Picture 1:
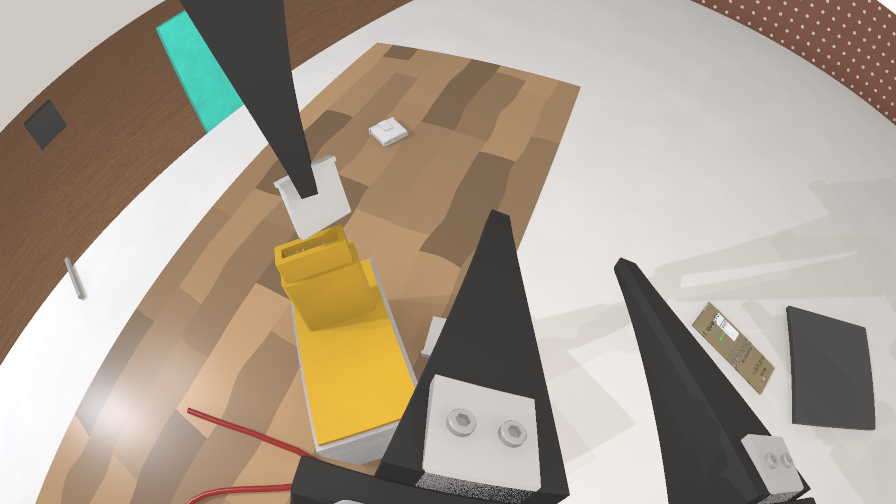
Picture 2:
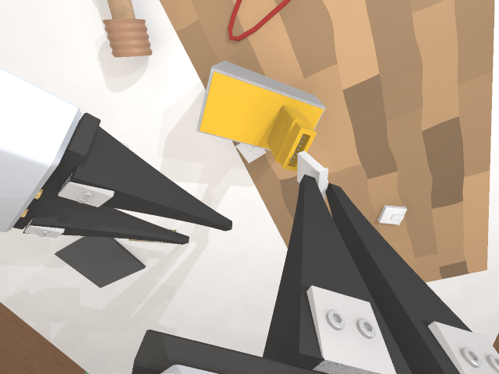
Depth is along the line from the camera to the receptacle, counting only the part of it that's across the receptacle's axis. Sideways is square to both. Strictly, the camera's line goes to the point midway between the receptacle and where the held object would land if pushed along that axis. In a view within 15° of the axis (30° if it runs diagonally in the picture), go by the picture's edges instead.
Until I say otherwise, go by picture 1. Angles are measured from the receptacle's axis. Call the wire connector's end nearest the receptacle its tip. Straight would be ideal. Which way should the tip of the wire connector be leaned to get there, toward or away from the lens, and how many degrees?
Away from the lens, 14°
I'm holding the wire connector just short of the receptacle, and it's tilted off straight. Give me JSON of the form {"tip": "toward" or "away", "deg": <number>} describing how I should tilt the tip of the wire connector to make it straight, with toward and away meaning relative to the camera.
{"tip": "away", "deg": 14}
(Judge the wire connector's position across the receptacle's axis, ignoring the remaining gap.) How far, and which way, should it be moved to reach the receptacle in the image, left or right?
9.5 mm left
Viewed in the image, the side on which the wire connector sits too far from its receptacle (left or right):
Right
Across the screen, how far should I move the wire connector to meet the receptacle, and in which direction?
9.5 mm to the left
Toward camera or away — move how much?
3.2 mm toward the camera.
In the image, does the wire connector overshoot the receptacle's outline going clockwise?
No.
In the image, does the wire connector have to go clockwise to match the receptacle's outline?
Yes.
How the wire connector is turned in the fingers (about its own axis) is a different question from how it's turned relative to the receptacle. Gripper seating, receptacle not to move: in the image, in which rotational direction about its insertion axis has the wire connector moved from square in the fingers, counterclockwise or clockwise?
Counterclockwise
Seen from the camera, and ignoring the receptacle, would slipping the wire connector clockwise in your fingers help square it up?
Yes
